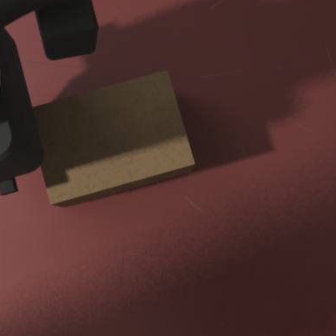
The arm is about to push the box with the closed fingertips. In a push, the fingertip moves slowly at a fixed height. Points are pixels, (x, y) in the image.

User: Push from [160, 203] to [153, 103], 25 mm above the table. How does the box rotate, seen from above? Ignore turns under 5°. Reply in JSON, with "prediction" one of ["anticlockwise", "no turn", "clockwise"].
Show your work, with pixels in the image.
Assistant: In the image, it goes mostly up.
The center of mass is at [113, 142].
The push's line passes right of the center of mass.
Pushing up, right of the center of mass, turns it counterclockwise.
Answer: {"prediction": "anticlockwise"}
